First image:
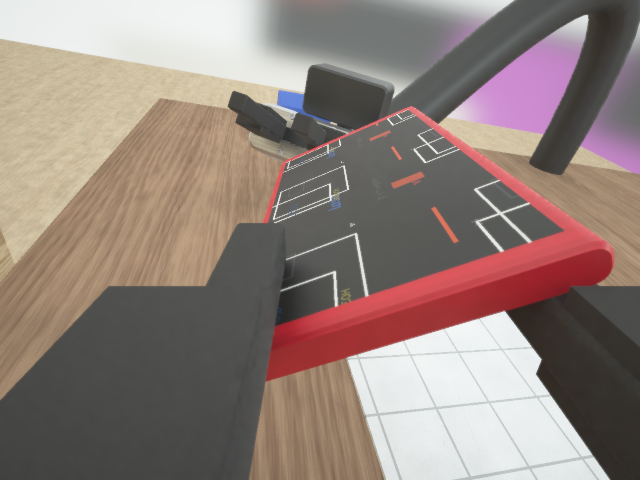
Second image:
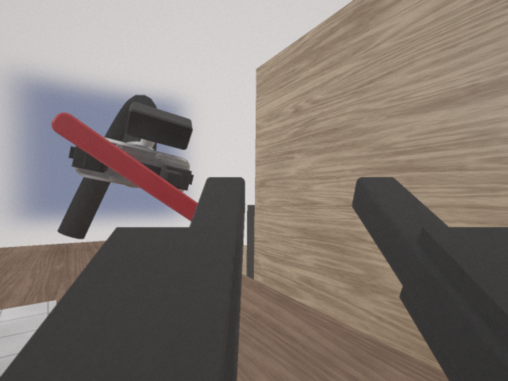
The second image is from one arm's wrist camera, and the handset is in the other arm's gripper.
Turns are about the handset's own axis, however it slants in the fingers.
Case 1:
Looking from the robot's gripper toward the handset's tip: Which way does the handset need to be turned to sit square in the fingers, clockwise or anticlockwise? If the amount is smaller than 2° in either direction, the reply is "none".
Clockwise

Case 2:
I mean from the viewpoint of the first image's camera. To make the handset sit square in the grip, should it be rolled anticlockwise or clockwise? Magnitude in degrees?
Clockwise, 23°

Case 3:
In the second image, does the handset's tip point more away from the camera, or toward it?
Toward

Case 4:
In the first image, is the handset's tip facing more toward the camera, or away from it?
Away

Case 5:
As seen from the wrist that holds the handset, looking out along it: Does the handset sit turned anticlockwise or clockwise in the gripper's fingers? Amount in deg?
Anticlockwise, 23°

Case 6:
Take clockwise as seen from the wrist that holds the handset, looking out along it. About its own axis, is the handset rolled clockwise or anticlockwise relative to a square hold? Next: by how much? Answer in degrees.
Anticlockwise, 23°
